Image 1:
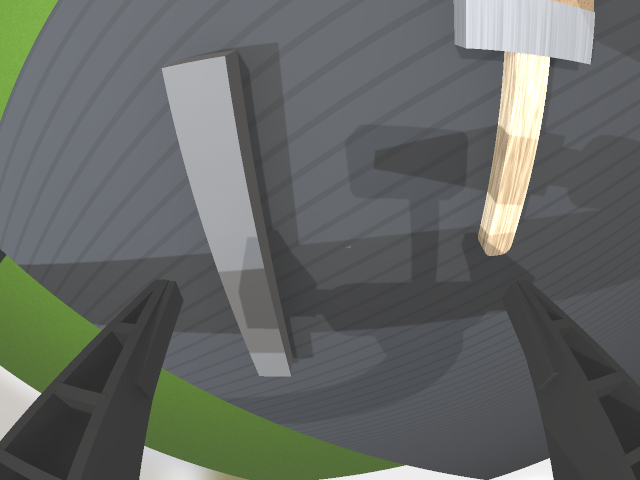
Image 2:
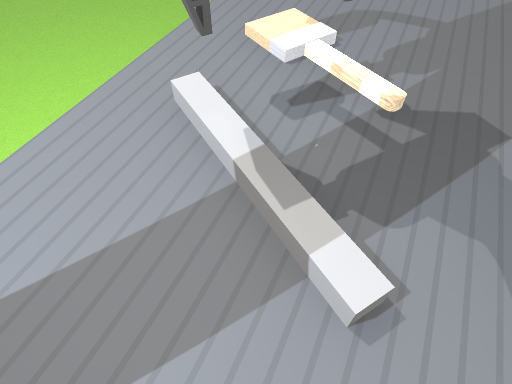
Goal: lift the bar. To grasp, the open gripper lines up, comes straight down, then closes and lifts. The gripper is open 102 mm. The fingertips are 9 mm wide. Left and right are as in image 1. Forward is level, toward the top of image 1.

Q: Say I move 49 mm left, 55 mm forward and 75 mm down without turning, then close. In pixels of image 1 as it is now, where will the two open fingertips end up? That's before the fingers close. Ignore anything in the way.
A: (116, 73) and (347, 53)

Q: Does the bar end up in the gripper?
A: Yes.
